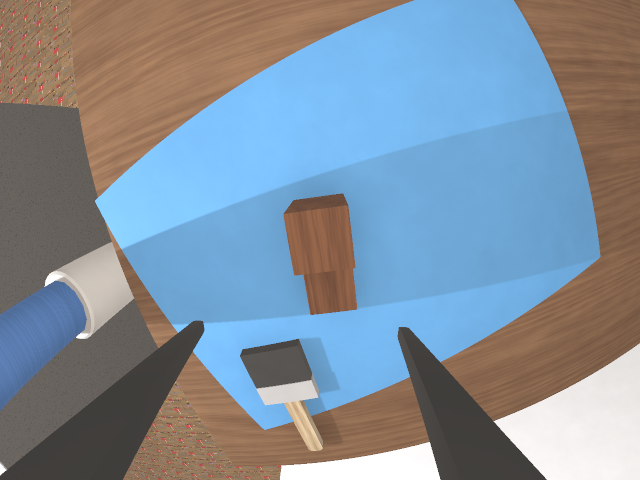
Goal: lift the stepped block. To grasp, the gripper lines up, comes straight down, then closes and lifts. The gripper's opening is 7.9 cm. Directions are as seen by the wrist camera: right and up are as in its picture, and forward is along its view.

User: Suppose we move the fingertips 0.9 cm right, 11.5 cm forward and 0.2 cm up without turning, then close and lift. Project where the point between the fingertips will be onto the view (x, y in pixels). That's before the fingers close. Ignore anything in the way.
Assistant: (320, 283)

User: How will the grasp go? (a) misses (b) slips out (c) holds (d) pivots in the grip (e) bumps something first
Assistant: a
